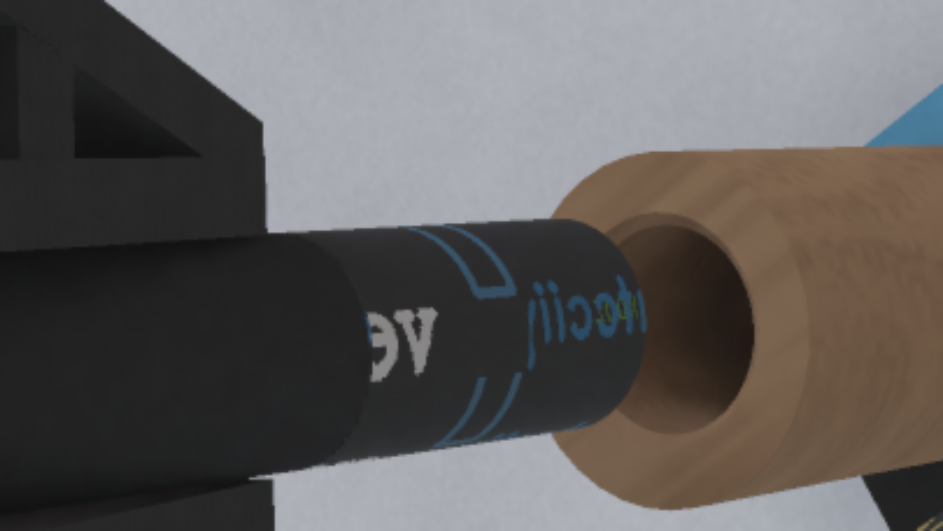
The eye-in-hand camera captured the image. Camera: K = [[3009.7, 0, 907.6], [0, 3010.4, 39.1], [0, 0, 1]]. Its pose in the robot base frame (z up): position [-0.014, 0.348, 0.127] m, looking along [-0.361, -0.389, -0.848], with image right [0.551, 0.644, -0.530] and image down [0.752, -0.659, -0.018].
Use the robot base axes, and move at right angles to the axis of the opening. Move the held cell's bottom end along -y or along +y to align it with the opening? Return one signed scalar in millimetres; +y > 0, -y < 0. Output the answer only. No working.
-2
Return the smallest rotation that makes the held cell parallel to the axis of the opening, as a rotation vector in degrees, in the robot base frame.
[0, 0, 0]
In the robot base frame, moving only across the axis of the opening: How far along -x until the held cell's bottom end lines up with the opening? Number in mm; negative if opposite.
1
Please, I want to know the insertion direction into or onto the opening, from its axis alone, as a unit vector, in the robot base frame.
[0.00, 0.00, -1.00]
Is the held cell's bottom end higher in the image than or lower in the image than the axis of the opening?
higher
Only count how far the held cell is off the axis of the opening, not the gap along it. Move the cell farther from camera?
Yes
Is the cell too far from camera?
No
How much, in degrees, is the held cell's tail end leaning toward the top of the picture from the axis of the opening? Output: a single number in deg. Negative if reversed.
0
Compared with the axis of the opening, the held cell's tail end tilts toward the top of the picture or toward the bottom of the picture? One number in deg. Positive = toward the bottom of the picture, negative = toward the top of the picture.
0
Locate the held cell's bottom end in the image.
(566,323)
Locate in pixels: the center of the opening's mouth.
(660,330)
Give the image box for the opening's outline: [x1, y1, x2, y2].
[577, 225, 746, 435]
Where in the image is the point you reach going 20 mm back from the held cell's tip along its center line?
(282,352)
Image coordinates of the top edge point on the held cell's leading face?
(556,222)
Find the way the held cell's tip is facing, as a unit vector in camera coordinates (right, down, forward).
[0.53, 0.02, 0.85]
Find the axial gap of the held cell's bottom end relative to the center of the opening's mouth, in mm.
11 mm
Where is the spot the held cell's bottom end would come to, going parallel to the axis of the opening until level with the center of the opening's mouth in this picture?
(695,310)
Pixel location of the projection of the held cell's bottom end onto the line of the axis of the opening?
(529,344)
